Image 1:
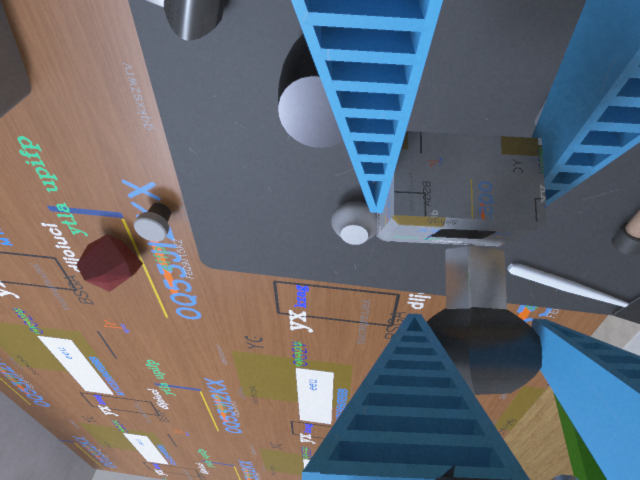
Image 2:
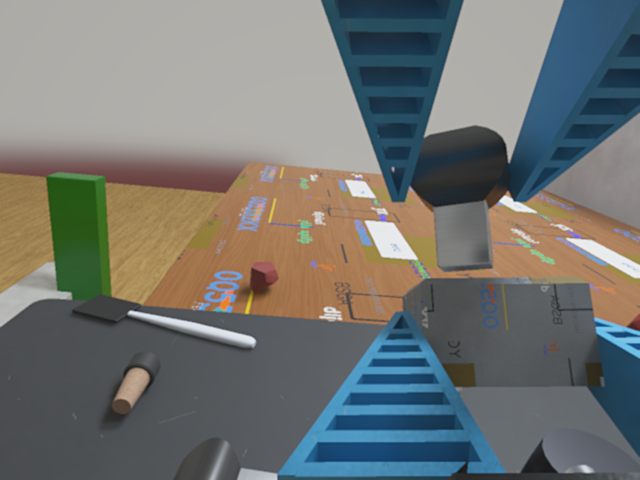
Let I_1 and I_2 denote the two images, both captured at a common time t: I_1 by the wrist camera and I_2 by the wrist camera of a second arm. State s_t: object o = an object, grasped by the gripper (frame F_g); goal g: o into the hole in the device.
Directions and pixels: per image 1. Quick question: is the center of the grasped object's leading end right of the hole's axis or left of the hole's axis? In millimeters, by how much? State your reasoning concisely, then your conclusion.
Tip at (474, 249), hole at (462, 234)
Gap along the axis ≈ 4.8 mm
Pushed straight in, it lands at (474, 235)
Its miss has a component of 11.5 px right
Scale that way ≈ 3.07 px/mm
Offset = 11.5 / 3.07 = 3.7 mm
=> right, 3.7 mm
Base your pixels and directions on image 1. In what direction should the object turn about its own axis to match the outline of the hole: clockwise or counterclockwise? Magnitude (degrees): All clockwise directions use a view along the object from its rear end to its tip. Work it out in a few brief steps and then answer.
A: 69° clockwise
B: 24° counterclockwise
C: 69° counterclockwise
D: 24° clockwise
Across its tip, its midline runs from (462, 251) to (486, 247)
Matched to the hole, that would run from (468, 251) to (480, 246)
So it's rolled about 24° clockwise
=> B
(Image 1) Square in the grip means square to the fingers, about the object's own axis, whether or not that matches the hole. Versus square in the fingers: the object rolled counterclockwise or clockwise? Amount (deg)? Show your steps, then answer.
Across its tip, its midline runs from (462, 251) to (486, 247)
Square in the fingers, that would run from (469, 252) to (480, 246)
So it's rolled about 27° clockwise
=> clockwise, 27°
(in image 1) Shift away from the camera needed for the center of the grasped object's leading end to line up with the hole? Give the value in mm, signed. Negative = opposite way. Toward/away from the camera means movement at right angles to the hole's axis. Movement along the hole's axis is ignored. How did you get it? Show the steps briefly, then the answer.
Image 1: tip at (474, 249), hole at (462, 234)
Image 2: tip at (466, 268), hole at (482, 282)
Let g be the gap along the axis, d the offset away from image 1's camera, and s the offset to the right in image 1
s ≈ 3.7 mm
In image 1 it looks 5.3 mm out along the axis: 0.98 g + 0.21 d = 5.3
In image 2 it looks -4.6 mm across the axis (right is positive): -0.64 d - 0.76 s = -4.6
Solving: g = 4.8 mm, d = 2.8 mm
=> -2.8
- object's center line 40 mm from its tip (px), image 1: (478, 370)
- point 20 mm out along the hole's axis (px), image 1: (464, 292)
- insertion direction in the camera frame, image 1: [0.04, -0.98, 0.19]
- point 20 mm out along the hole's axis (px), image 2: (476, 222)
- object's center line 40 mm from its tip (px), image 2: (456, 154)
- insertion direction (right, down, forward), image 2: [0.01, 0.97, -0.23]
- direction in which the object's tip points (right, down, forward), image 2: [0.01, 0.97, -0.23]
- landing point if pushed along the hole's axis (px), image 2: (467, 282)
